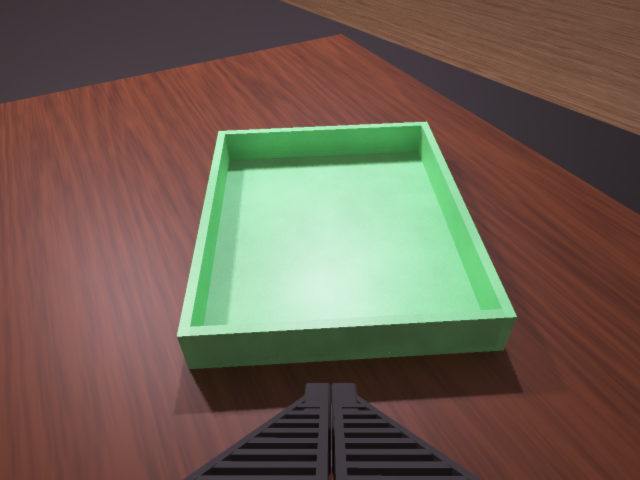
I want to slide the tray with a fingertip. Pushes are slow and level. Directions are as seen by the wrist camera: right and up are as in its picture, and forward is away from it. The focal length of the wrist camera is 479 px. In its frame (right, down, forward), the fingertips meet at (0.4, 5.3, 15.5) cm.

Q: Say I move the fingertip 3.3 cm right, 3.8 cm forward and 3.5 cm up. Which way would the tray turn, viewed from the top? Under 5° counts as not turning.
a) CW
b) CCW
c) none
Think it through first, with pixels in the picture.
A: The push goes from (331, 402) to (410, 283).
In the picture, it goes mostly up.
The center of mass is at (333, 226). Projected to the push's height, it's at (333, 210).
The push's line passes right of the center of mass.
Pushing up, right of the center of mass, turns it counterclockwise.
Answer: b

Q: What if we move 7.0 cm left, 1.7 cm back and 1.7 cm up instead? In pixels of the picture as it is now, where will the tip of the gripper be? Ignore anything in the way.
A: (88, 364)
